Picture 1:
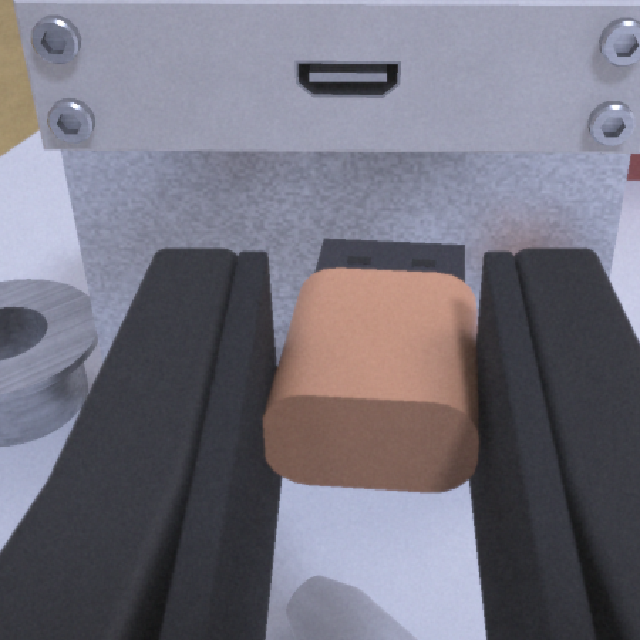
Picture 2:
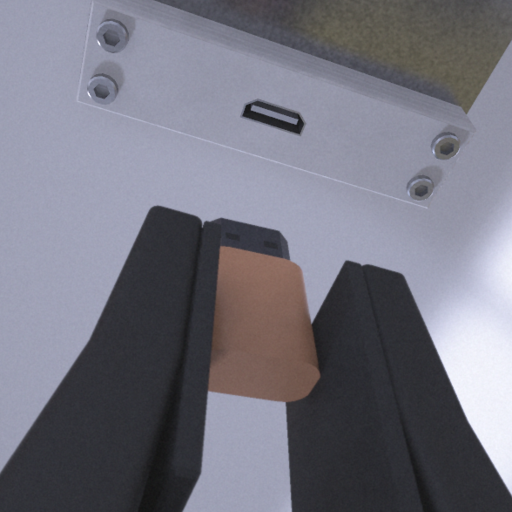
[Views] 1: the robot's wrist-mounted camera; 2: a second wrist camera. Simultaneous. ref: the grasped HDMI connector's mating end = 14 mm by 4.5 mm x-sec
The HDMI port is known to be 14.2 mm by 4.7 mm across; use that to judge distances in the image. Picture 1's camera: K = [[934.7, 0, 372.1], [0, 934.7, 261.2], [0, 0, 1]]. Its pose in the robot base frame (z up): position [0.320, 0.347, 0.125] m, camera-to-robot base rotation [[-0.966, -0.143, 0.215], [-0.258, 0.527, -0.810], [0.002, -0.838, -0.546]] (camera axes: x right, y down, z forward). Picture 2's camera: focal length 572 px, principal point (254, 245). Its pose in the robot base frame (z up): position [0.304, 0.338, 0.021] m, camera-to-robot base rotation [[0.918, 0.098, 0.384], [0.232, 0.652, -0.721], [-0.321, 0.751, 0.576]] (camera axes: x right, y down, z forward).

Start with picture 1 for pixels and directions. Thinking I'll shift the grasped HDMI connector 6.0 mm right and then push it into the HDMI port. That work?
No. That move goes the wrong way. Tilt the grasped HDMI connector's back end 5° right and 3° to the far side, pivoting on its tip. Shift the grasped HDMI connector 6.0 mm left. Then slide it straight in.
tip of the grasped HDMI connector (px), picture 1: (394, 259)
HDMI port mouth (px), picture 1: (348, 79)
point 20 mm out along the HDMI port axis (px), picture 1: (343, 140)
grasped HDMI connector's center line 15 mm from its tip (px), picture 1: (382, 346)
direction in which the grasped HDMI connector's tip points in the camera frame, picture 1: [0.09, -0.50, 0.86]
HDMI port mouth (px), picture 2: (274, 116)
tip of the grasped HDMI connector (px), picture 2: (246, 233)
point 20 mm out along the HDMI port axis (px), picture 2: (277, 158)
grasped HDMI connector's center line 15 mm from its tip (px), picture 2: (250, 302)
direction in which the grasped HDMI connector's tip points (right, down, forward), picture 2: [-0.05, -0.66, 0.75]
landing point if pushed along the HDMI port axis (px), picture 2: (249, 109)
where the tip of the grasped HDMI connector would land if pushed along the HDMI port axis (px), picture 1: (389, 78)
